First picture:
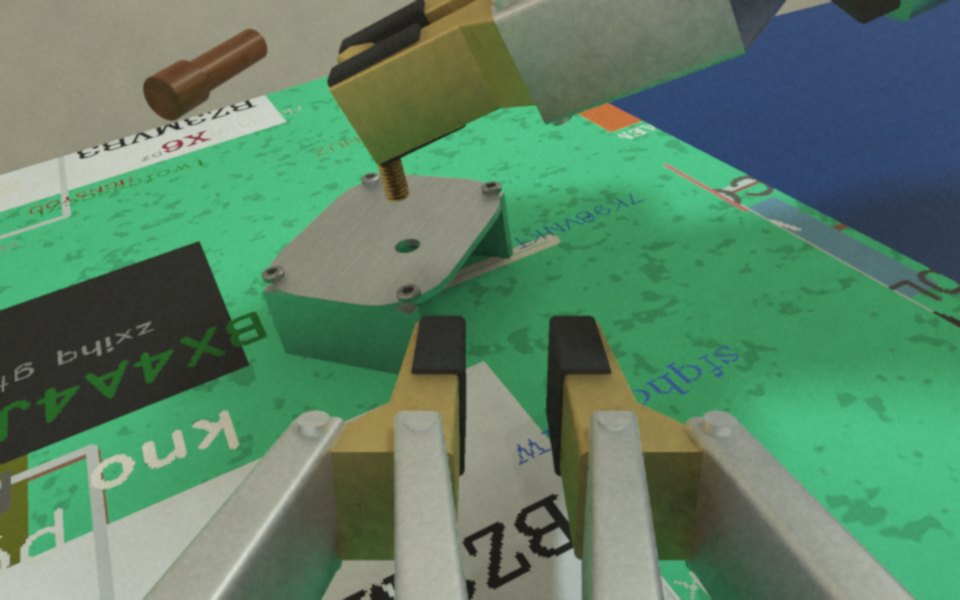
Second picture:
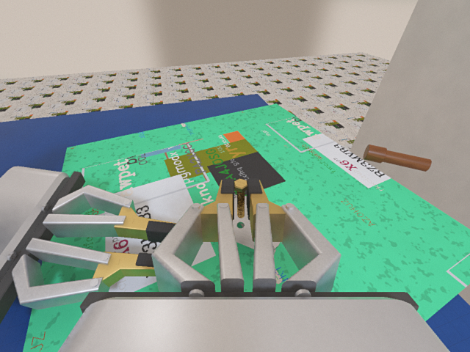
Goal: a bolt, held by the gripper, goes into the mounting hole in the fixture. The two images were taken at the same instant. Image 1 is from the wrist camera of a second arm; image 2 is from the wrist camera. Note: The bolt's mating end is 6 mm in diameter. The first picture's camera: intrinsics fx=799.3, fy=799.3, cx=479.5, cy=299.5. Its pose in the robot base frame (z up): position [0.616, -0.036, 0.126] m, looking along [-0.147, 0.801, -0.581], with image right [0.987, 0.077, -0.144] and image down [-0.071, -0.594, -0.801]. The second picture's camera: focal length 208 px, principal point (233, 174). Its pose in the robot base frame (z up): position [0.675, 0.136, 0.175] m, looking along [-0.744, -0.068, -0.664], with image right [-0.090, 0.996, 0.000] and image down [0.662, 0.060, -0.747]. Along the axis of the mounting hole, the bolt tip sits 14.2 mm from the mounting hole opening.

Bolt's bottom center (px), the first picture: (398, 196)
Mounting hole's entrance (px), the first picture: (407, 245)
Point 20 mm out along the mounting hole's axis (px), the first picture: (390, 175)
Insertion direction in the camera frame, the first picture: [0.14, 0.80, 0.58]
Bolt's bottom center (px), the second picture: (240, 215)
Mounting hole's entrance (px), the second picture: (240, 225)
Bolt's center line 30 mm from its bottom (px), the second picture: (240, 189)
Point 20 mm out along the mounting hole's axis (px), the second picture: (241, 210)
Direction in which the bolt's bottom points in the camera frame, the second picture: [0.03, 0.76, 0.65]
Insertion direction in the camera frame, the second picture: [0.00, 0.75, 0.66]
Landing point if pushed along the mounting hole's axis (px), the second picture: (240, 225)
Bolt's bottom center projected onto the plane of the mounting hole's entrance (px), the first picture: (409, 245)

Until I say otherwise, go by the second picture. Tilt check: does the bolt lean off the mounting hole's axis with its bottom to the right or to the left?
Right

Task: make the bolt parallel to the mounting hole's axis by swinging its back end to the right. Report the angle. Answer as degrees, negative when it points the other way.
2

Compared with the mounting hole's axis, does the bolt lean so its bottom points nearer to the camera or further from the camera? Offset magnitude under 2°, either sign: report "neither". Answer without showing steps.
neither

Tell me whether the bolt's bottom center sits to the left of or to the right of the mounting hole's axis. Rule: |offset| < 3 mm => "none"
none

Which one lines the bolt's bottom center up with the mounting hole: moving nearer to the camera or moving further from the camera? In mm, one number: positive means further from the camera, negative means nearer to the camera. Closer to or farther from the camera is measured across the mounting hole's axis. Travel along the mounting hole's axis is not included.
0.5

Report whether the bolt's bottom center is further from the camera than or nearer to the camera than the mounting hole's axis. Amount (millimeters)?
Nearer, 0.5 mm
